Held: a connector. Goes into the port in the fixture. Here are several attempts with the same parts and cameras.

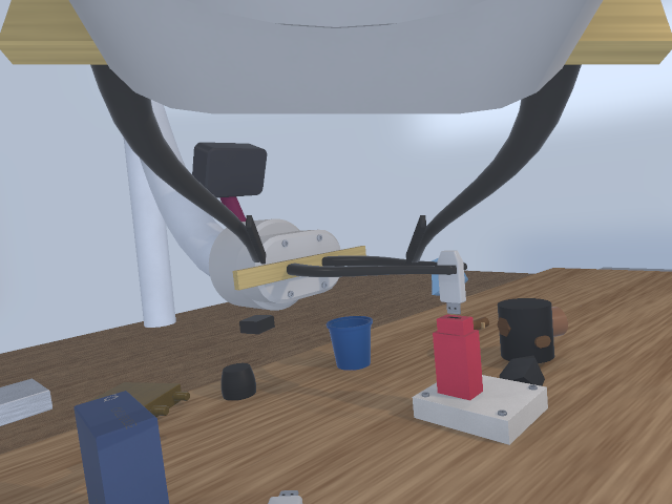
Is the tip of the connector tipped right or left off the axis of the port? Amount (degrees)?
0 deg

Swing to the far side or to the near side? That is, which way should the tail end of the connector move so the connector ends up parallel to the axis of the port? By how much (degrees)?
0 deg

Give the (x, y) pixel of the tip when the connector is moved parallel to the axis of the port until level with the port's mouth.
(454, 317)

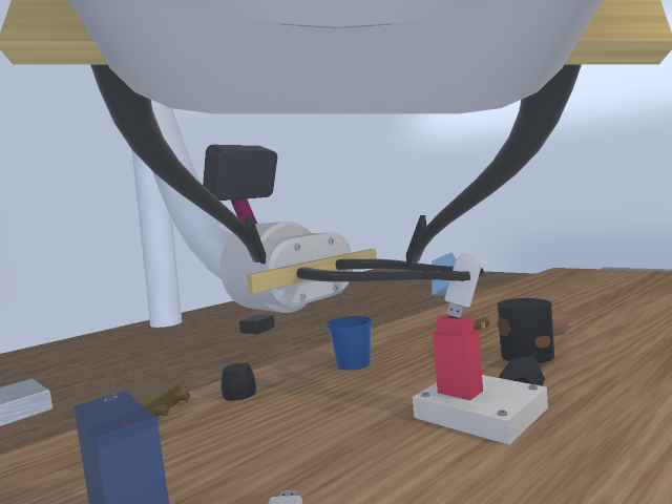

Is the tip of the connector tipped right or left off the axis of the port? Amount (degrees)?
20 deg left

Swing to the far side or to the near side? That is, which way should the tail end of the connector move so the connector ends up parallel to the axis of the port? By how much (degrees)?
11 deg to the near side

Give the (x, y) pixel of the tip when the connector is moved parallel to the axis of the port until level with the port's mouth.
(453, 318)

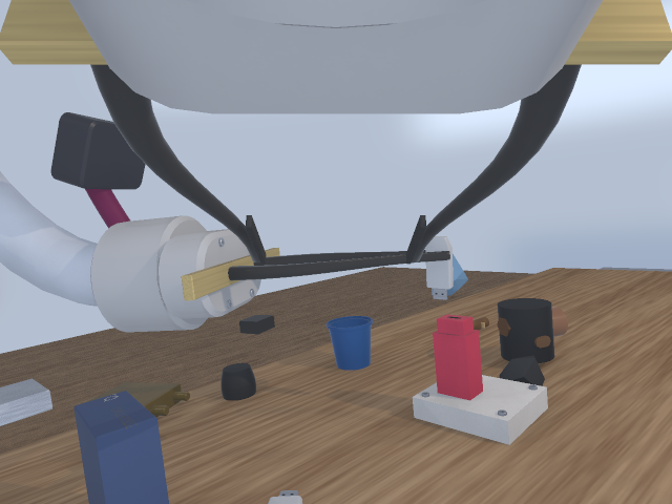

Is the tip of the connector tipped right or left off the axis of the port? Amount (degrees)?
3 deg left

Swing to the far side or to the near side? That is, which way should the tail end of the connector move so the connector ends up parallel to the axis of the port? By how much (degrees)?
5 deg to the far side

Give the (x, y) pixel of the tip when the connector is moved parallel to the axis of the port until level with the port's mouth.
(441, 318)
